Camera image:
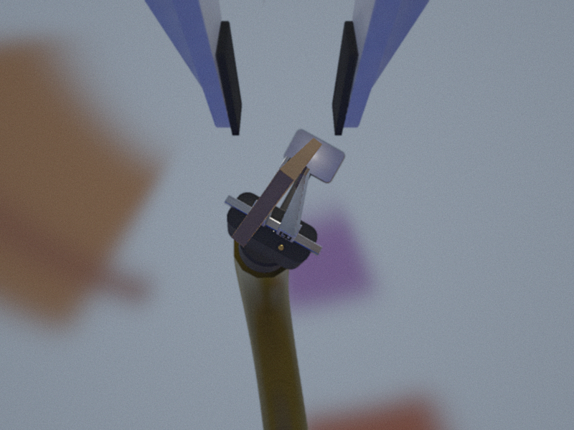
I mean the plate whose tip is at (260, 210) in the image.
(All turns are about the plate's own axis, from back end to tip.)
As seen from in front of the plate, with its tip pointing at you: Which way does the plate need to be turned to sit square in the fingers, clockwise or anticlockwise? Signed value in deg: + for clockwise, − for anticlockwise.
-8
